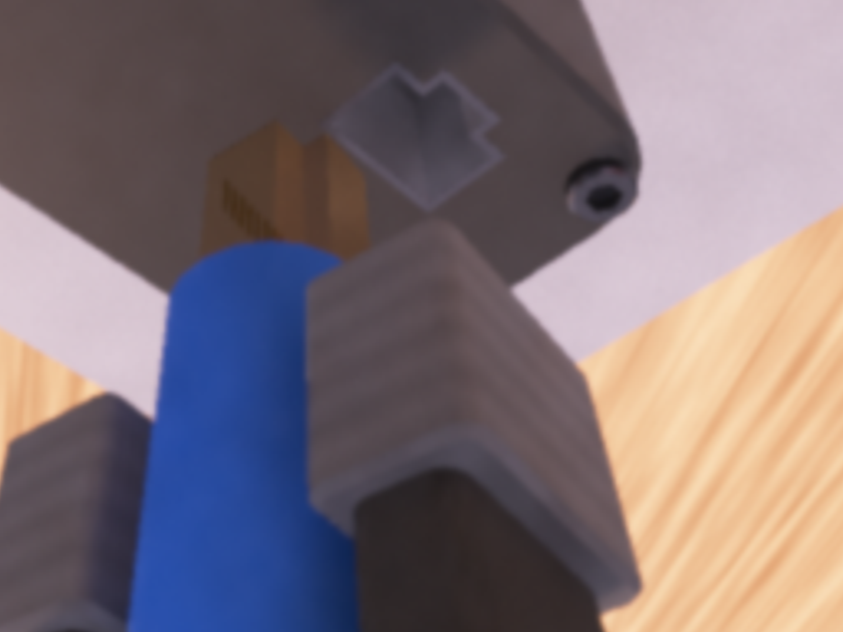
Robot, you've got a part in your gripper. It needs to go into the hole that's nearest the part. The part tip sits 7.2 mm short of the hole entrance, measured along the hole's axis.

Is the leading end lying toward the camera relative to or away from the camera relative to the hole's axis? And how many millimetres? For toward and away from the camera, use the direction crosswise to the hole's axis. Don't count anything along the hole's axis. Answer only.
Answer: 2.0 mm toward

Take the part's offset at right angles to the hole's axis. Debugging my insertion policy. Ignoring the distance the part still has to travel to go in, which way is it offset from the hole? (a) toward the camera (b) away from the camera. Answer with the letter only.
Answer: a

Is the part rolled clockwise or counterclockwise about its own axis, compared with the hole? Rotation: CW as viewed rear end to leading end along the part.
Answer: Clockwise

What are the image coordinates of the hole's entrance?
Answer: (412, 140)

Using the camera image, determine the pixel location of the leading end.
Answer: (287, 185)

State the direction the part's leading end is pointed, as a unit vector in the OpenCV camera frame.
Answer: [0.00, -0.60, 0.80]

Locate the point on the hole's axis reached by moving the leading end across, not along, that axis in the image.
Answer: (420, 196)

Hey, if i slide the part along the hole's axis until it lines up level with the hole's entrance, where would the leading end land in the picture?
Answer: (288, 129)
